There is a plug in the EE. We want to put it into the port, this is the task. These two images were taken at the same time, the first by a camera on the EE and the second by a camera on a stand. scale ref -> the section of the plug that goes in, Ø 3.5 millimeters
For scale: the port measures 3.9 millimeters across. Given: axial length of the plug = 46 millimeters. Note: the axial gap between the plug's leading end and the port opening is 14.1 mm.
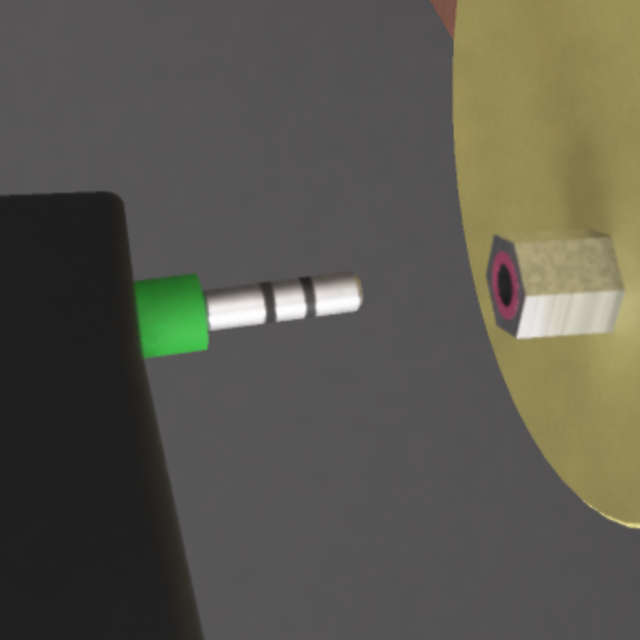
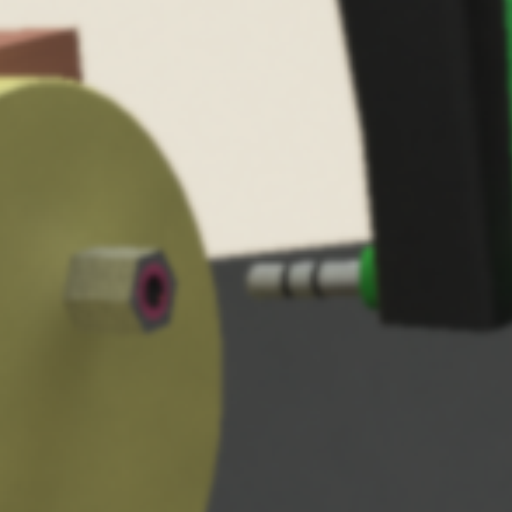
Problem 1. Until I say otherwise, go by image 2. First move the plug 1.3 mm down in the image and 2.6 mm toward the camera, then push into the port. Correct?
Not yet. That move goes the wrong way. Tilt the plug's tail end 3 deg down in the image and 2 deg toward the camera, pivoting on its tip. Shift the plug 1.3 mm down in the image and 2.6 mm away from the camera. Then guide it straight in.
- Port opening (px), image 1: (505, 285)
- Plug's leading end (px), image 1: (358, 290)
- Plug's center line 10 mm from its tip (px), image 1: (245, 305)
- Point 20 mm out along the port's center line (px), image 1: (285, 299)
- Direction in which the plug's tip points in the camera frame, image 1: [0.99, -0.12, 0.07]
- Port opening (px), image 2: (153, 291)
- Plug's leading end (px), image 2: (252, 282)
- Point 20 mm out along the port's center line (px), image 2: (314, 296)
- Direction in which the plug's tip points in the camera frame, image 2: [-0.81, 0.05, 0.58]
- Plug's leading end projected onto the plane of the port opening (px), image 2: (140, 279)
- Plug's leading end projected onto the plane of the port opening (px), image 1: (516, 280)

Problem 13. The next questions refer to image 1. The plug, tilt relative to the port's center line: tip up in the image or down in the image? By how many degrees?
Up, 4 deg
